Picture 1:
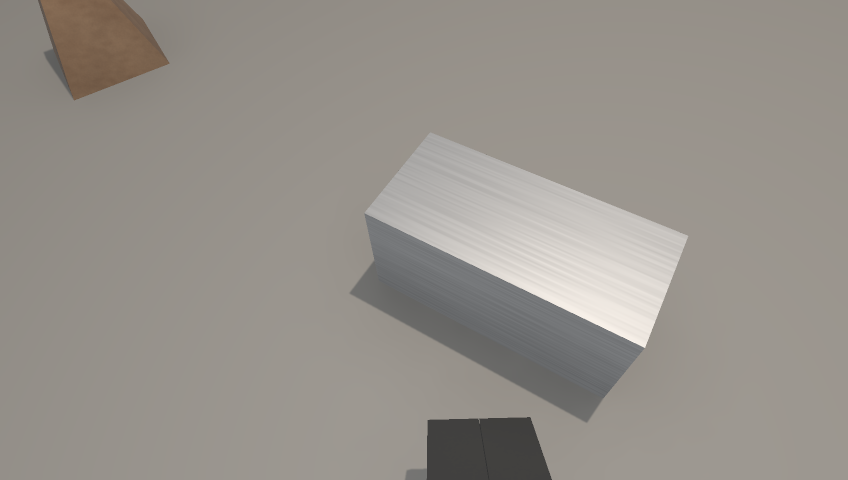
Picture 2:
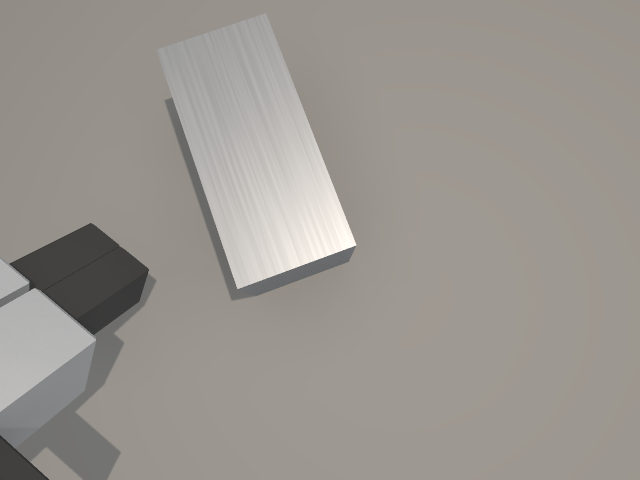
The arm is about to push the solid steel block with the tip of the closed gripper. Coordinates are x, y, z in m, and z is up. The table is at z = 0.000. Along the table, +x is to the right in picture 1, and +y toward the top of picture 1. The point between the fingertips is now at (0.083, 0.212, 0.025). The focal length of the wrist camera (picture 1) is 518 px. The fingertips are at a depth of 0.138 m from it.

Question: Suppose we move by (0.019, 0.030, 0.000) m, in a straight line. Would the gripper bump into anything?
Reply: Yes

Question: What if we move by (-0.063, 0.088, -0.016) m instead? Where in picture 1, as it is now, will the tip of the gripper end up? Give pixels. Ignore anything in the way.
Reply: (301, 221)

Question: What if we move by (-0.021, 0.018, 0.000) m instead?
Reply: (402, 384)

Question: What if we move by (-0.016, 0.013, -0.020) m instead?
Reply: (420, 418)

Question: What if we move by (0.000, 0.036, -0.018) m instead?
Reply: (469, 346)

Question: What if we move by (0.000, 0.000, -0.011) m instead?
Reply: (477, 456)

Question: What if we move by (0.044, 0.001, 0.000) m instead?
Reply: (645, 442)
